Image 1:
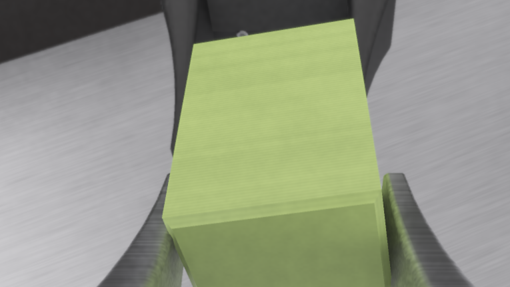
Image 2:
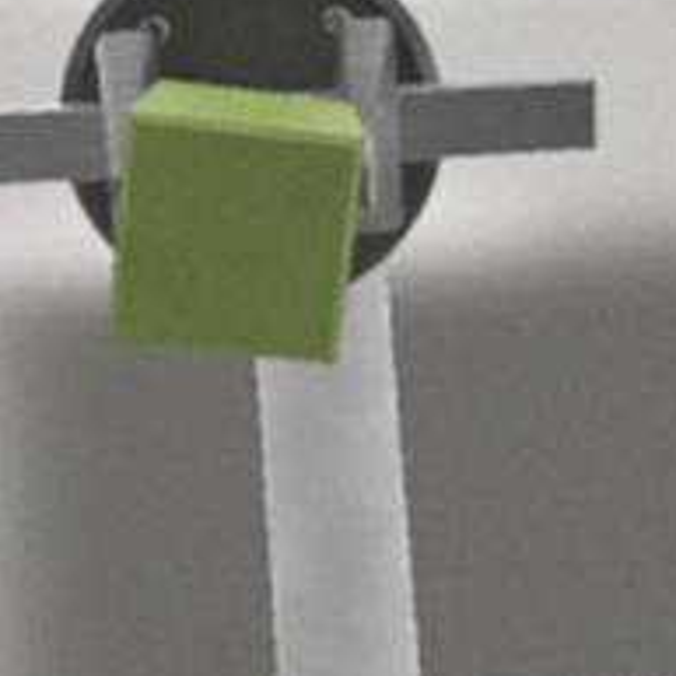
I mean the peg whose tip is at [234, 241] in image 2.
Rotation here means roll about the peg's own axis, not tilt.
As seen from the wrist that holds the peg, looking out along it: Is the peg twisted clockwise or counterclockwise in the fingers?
Counterclockwise
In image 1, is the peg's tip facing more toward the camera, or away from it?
Away
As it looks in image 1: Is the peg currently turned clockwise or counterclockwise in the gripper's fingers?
Counterclockwise
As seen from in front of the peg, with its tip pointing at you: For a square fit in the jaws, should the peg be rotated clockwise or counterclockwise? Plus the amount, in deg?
Counterclockwise, 10°
